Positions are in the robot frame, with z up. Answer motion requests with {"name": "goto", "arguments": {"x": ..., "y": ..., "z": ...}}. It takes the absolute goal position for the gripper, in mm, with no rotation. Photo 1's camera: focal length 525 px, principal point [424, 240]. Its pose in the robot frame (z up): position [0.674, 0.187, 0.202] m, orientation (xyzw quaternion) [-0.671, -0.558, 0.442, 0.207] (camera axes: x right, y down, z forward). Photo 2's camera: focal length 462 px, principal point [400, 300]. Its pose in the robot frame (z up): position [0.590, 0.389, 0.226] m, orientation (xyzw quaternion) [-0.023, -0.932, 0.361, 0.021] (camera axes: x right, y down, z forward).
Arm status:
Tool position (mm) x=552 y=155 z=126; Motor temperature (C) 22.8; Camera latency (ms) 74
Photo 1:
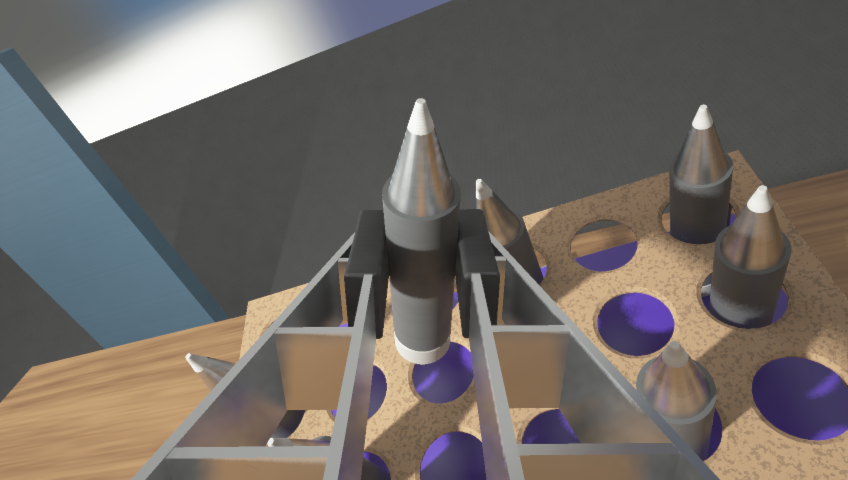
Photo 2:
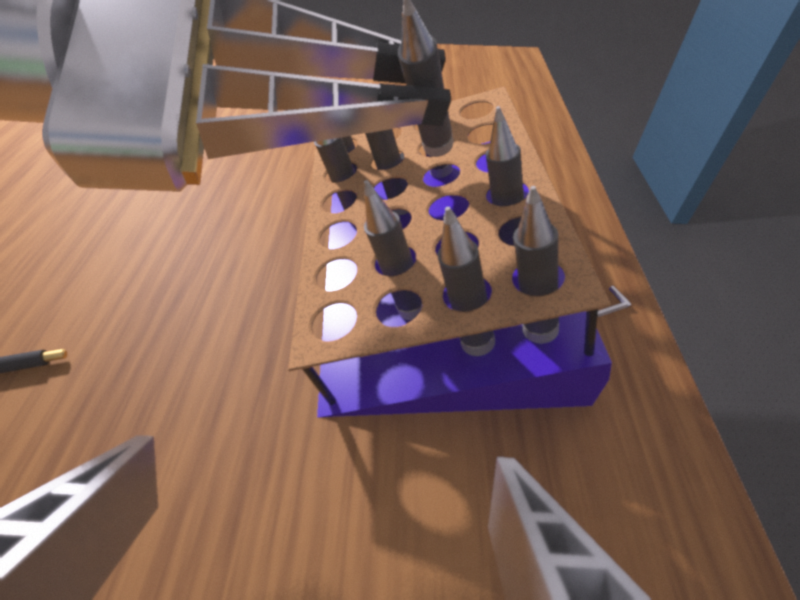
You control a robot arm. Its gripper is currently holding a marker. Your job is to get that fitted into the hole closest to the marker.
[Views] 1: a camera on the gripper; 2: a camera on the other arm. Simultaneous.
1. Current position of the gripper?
x=552 y=155 z=126
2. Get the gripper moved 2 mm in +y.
{"name": "goto", "arguments": {"x": 552, "y": 157, "z": 126}}
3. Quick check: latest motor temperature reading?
22.8 C
